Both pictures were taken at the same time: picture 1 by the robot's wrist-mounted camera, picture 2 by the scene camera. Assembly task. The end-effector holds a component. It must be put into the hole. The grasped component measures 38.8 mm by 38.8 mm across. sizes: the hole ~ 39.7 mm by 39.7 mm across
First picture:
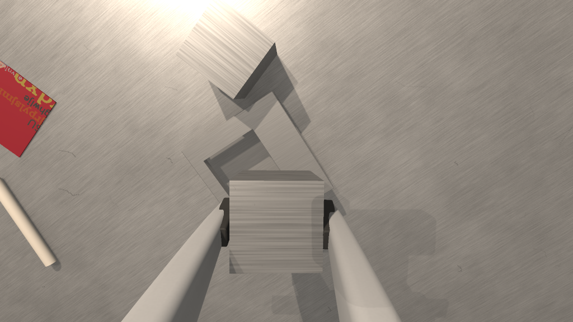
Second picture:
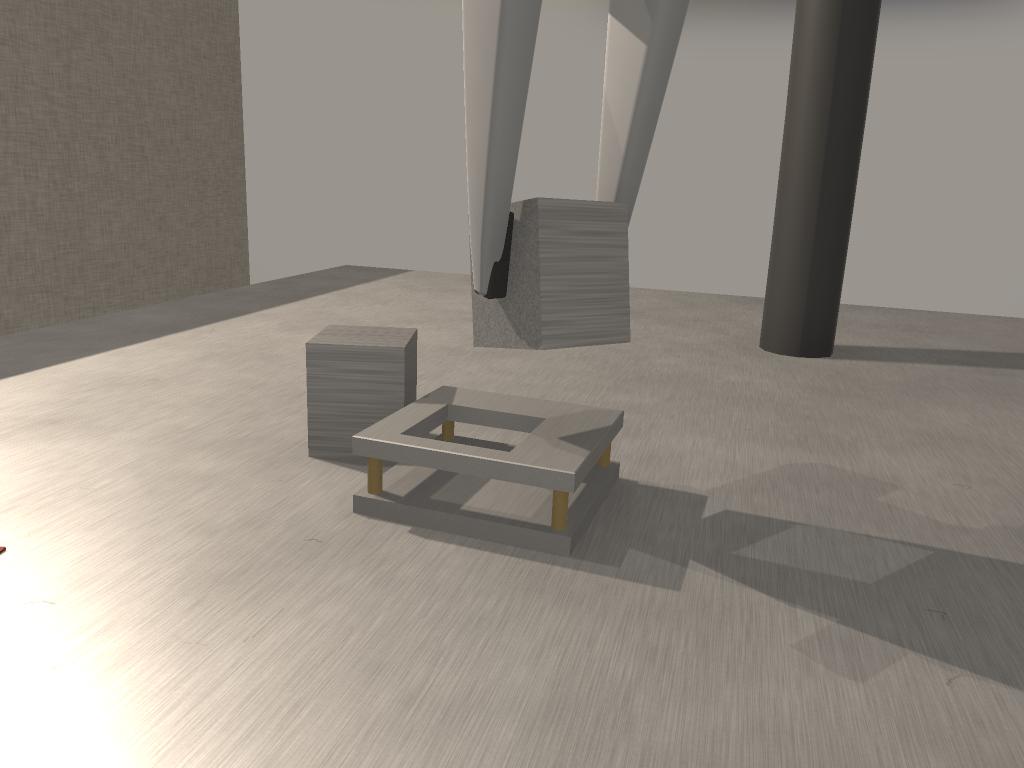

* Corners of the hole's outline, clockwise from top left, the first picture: (203,161), (252,128), (285,178), (237,207)
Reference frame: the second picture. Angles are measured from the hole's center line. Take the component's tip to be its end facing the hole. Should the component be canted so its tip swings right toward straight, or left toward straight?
Left
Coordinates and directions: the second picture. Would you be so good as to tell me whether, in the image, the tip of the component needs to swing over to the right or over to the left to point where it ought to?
It needs to swing 4° over to the left.
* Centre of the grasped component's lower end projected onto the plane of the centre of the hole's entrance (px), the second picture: (546,425)
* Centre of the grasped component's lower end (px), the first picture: (276,203)
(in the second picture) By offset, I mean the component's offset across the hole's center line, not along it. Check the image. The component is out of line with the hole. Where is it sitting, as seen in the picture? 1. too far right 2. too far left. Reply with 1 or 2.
1
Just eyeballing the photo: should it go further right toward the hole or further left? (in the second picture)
It should go further left.
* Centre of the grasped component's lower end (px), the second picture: (550,344)
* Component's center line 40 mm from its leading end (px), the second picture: (547,228)
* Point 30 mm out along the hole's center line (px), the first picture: (237,183)
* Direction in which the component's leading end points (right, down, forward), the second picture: [0.04, 1.00, 0.09]
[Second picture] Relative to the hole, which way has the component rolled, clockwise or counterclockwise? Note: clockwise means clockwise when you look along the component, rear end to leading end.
Clockwise
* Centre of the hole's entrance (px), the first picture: (244,169)
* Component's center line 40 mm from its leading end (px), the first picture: (276,222)
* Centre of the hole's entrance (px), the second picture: (476,425)
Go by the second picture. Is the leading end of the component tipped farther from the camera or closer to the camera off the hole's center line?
Closer
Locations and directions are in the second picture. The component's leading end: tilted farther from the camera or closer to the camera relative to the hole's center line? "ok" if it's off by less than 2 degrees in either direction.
Closer
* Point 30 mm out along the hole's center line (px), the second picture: (478,343)
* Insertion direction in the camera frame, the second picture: [-0.04, 0.97, 0.25]
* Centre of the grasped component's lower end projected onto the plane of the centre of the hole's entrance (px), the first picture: (277,187)
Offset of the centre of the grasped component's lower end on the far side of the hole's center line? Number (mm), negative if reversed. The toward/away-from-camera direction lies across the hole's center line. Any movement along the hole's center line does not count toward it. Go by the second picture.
4
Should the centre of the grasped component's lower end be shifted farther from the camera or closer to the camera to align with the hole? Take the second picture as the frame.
Closer
